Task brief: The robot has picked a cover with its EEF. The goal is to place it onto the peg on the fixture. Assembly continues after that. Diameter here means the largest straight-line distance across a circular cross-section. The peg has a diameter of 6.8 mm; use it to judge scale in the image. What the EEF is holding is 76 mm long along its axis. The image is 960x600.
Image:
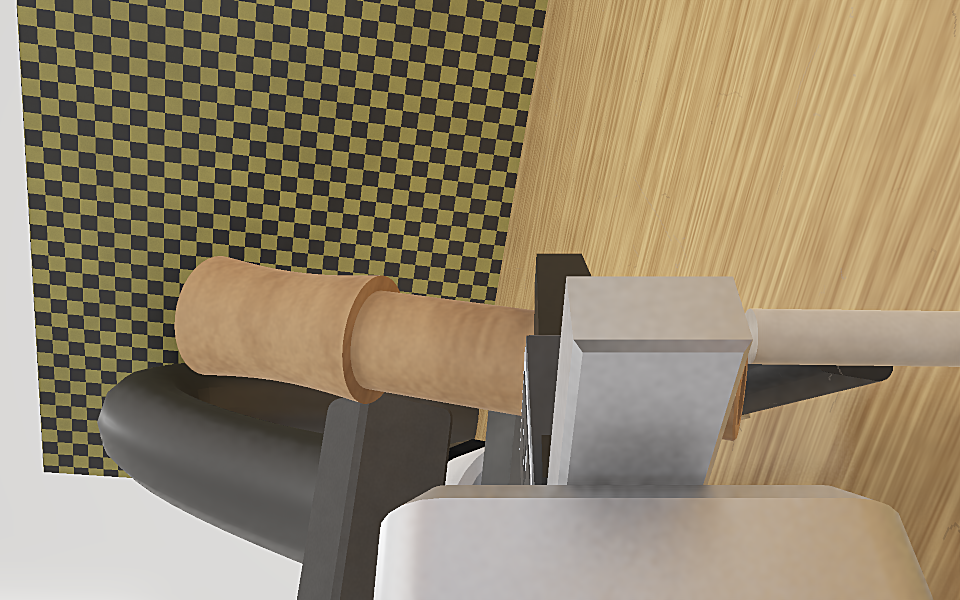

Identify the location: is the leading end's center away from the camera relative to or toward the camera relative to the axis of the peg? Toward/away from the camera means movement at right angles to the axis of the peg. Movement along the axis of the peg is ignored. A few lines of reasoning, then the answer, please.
Leading end at x=741, y=395, peg at x=749, y=336
Gap along the axis ≈ 2.0 mm
Pushed straight on, it lands at x=758, y=395
Its miss has a component of 8.8 px toward the camera
Scale that way ≈ 2.52 px/mm
Offset = 8.8 / 2.52 = 3.5 mm
Answer: toward
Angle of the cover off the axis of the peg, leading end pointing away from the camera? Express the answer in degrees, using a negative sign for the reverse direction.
-20
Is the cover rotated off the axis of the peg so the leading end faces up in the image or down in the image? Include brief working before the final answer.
Leading end at x=741, y=395
50 mm back along its center line: x=370, y=338
If it were straight, that would be at x=321, y=389
The difference has a component of 50.5 px up in the image
At about 7.76 px/mm, that's 50.5 / 7.76 = 6.5 mm
Its tail end leans asin(6.5 / 50) = 7° that way, so its leading end points down in the image
Answer: down
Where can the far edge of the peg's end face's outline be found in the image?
x=741, y=337
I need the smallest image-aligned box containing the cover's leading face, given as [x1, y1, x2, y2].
[734, 349, 748, 441]
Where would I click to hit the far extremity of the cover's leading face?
x=744, y=395
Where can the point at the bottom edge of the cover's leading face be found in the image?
x=735, y=441
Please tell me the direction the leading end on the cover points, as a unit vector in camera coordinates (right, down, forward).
[0.93, 0.12, -0.36]
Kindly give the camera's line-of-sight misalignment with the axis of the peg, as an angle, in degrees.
73°
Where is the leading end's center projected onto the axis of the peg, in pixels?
x=733, y=336
